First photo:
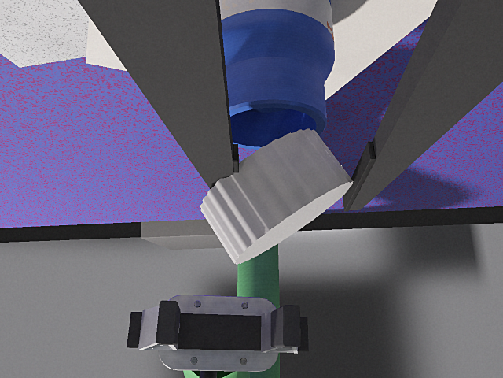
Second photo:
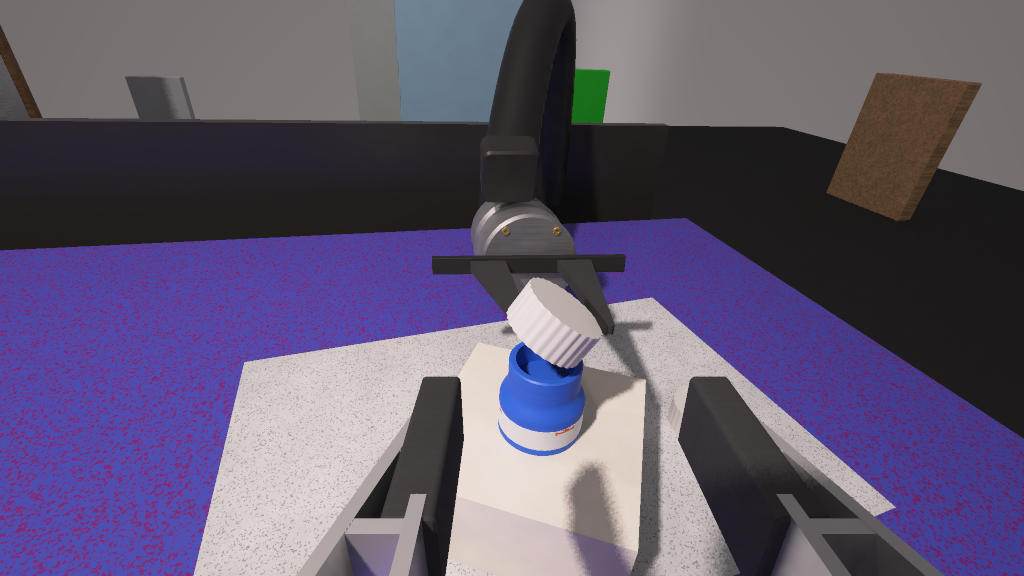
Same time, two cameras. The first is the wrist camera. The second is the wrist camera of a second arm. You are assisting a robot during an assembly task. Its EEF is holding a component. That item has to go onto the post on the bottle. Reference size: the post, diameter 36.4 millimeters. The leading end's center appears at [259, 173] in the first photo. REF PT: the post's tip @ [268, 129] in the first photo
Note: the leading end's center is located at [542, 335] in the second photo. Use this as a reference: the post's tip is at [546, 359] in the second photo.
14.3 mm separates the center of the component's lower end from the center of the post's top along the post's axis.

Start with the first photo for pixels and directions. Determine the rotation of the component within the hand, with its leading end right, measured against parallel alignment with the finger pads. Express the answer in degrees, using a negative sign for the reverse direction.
-31.9
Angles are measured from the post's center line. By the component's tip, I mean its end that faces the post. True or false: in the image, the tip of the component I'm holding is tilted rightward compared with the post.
False
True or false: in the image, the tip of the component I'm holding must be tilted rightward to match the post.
True
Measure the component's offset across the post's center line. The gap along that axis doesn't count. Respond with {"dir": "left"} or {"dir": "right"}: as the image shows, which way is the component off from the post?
{"dir": "left"}
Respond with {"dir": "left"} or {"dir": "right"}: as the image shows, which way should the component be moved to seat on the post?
{"dir": "right"}
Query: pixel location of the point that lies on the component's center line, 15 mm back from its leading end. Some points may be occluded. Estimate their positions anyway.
[287, 214]
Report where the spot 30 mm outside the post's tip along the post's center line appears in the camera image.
[271, 224]
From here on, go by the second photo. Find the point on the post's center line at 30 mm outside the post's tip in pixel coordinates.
[552, 307]
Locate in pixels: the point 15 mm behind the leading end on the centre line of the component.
[562, 312]
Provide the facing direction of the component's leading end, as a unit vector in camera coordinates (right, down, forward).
[-0.57, 0.75, 0.34]
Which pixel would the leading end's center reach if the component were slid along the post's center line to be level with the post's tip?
[540, 359]
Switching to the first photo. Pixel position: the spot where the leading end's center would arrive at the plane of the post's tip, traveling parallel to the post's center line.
[258, 129]
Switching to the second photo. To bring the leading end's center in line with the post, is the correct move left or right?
Right
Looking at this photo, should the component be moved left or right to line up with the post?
It should be moved right.
